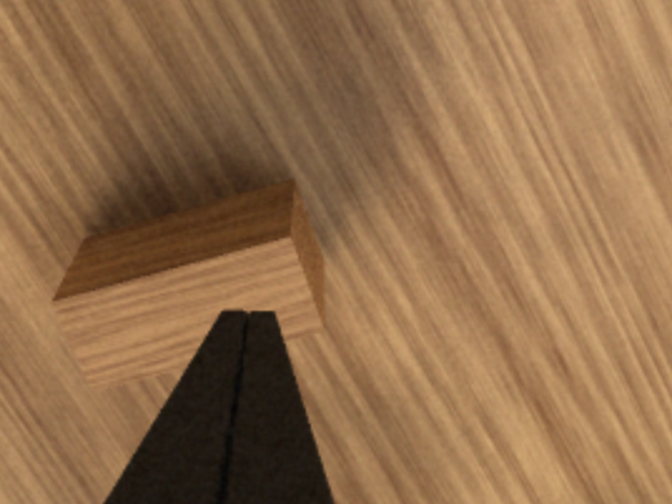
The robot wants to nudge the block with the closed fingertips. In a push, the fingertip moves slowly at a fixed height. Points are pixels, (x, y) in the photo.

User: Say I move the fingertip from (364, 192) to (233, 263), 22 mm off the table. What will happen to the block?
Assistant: It slides along with almost no turn.
